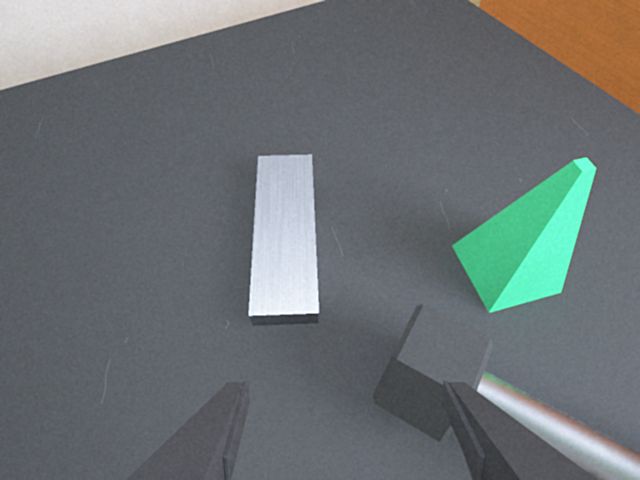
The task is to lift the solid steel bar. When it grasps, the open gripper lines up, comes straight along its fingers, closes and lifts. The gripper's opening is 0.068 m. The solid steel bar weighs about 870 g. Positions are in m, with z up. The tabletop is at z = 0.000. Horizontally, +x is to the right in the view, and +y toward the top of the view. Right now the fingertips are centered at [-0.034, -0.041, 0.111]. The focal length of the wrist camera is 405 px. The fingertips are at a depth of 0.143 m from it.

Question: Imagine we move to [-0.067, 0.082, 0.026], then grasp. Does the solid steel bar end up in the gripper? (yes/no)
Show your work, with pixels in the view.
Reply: Open fingertips: [235, 236] and [333, 237]
Their height above the table: 0.026 m
Way in: clear.
Between the pads: nothing. They close 0.007 m to the side of it.
Answer: no

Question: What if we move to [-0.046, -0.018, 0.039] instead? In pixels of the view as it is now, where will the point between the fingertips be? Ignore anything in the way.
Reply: [312, 378]

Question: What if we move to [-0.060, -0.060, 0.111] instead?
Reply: [266, 452]

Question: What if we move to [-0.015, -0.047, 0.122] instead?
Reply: [407, 402]
